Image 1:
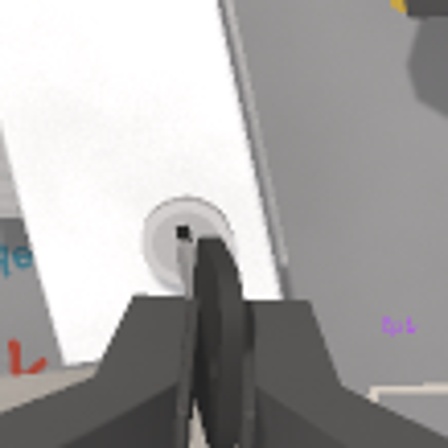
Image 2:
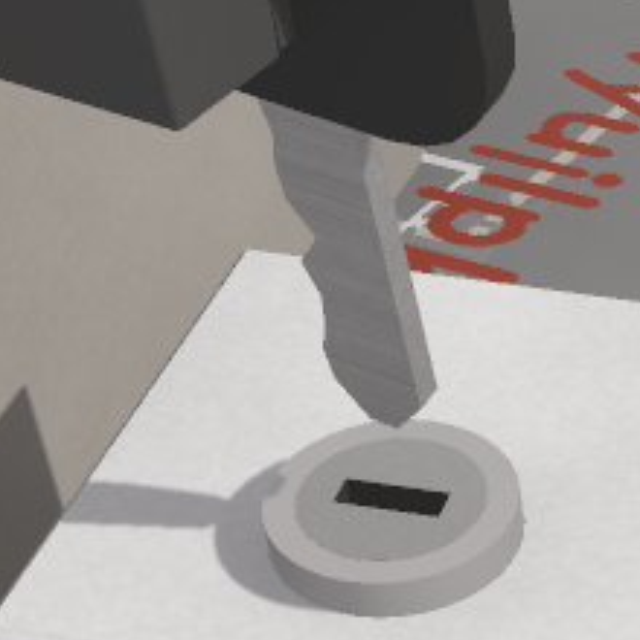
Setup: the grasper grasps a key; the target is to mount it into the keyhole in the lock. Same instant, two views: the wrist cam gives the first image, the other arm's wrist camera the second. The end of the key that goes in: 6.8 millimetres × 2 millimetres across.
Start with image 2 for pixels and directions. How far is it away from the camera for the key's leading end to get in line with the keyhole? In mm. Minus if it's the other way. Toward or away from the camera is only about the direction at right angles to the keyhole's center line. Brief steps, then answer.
Image 2: tip at (392, 413), keyhole at (392, 498)
Image 1: tip at (182, 253), keyhole at (186, 243)
Let g be the gap along the axis, d the offset away from image 2's camera, and s the offset to the right in image 2
s ≈ 0.9 mm
In image 2 it looks 5.4 mm out along the axis: 0.77 g + 0.64 d = 5.4
In image 1 it looks -0.3 mm across the axis (right is positive): -0.7 d - 0.71 s = -0.3
Solving: g = 7.4 mm, d = -0.5 mm
Final answer: 0.5
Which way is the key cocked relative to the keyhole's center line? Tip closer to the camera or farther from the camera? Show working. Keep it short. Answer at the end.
If it were straight, the key would be seen about 52° from end-on
It's seen about 44° from end-on
Its rear end leans 52 - 44 = 8° closer to the camera, so its tip points farther from the camera
Final answer: farther
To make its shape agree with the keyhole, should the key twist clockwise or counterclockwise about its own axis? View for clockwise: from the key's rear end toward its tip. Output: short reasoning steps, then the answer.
Across its tip, its midline runs from (378, 408) to (405, 418)
Matched to the keyhole, that would run from (377, 411) to (407, 415)
So it's rolled about 14° clockwise
Final answer: counterclockwise
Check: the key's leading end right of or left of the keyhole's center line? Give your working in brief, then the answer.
Tip at (392, 413), keyhole at (392, 498)
Gap along the axis ≈ 7.4 mm
Pushed straight in, it lands at (405, 499)
Its miss has a component of 13.0 px right
Scale that way ≈ 15.13 px/mm
Offset = 13.0 / 15.13 = 0.9 mm
Final answer: right
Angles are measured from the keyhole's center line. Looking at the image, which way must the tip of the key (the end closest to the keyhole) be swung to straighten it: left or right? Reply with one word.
left
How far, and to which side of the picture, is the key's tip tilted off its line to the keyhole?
4° to the right
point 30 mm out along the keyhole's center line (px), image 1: (176, 308)
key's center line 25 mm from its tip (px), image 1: (201, 302)
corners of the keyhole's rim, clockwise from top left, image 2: (345, 478), (451, 493), (438, 517), (332, 502)
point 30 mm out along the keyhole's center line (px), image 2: (329, 106)
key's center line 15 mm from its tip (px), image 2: (347, 245)
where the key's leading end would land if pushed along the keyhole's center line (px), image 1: (185, 239)
